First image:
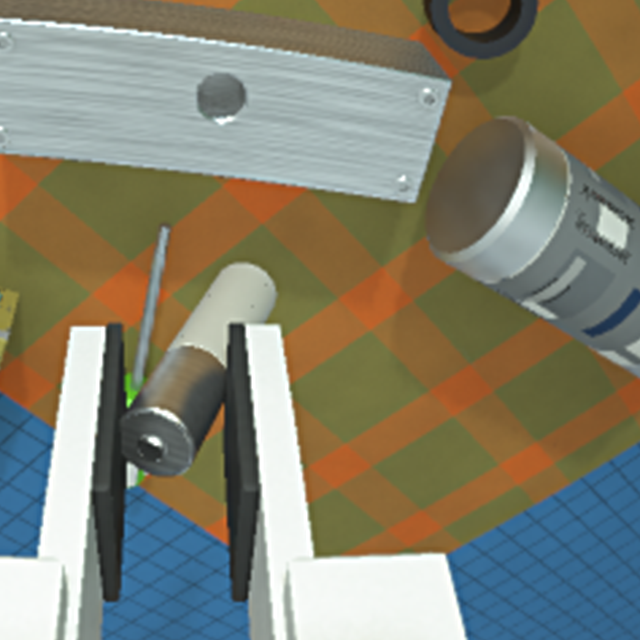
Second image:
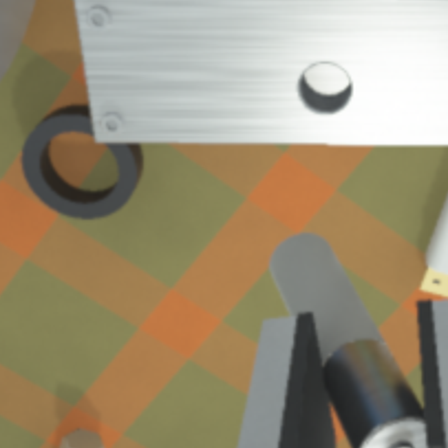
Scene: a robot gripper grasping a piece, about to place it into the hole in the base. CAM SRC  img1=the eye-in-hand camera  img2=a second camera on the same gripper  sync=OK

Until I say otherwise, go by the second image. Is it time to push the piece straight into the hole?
No. Tilt the piece's back end 21° left and 2° closer to the camera, pivoting on its tip. Then guide it straight in.
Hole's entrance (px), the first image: (221, 97)
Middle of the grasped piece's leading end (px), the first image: (246, 290)
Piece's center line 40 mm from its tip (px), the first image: (164, 426)
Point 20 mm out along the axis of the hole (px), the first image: (226, 130)
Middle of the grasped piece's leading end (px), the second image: (300, 259)
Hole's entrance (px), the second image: (325, 89)
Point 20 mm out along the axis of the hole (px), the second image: (320, 117)
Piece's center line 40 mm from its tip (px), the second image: (387, 427)
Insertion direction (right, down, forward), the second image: [0.00, -0.46, 0.89]
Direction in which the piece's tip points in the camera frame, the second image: [-0.34, -0.52, 0.78]
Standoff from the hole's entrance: 84.8 mm
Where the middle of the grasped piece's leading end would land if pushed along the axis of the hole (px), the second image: (326, 90)
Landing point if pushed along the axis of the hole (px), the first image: (221, 96)
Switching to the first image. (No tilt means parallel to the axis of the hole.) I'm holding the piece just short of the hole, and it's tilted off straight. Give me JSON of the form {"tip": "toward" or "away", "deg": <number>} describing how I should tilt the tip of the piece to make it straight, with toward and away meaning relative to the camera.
{"tip": "toward", "deg": 11}
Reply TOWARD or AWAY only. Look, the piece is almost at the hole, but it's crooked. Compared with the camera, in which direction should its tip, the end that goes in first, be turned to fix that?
TOWARD
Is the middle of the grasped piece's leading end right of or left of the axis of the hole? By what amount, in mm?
Left, 0.2 mm
